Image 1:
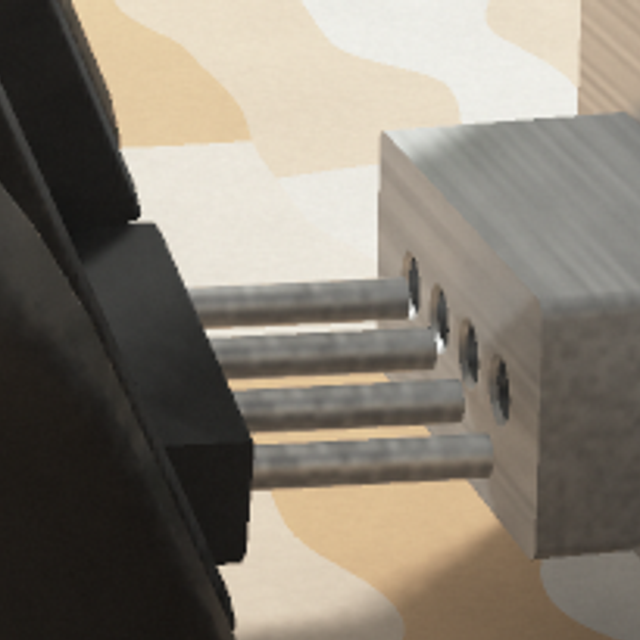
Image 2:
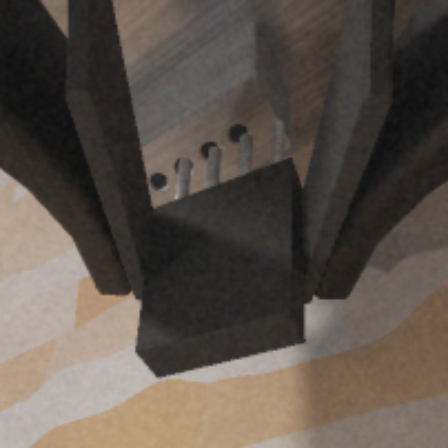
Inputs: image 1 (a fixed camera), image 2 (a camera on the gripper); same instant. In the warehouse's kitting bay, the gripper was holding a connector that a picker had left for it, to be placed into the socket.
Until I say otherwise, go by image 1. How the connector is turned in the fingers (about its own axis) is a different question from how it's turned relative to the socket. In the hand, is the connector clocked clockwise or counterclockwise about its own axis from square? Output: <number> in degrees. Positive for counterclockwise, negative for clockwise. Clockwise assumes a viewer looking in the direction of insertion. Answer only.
24

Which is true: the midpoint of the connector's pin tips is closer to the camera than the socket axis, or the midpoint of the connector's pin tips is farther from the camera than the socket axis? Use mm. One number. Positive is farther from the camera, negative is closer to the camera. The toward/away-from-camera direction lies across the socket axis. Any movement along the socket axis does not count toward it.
-6.4

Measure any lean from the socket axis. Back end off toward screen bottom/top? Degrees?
Toward screen top, 2°

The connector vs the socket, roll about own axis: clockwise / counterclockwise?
Clockwise
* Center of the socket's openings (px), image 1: x=453, y=336
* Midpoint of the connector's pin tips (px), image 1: x=445, y=374
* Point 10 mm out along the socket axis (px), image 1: x=245, y=354
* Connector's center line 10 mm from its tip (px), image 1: x=229, y=385
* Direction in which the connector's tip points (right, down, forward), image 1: [0.99, -0.06, 0.15]
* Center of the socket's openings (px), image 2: x=197, y=159
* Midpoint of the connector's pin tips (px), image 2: x=230, y=145
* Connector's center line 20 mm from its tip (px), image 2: x=224, y=245
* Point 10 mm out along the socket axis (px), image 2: x=195, y=206
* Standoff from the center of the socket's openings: 2.3 mm
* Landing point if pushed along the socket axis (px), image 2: x=230, y=135
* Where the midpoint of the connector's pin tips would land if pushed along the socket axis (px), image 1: x=493, y=370

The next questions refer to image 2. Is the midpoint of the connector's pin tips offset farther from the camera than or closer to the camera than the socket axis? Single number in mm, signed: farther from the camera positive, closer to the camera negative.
-4.2

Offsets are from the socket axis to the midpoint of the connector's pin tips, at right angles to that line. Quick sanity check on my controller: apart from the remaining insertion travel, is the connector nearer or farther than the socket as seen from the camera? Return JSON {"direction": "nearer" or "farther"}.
{"direction": "nearer"}
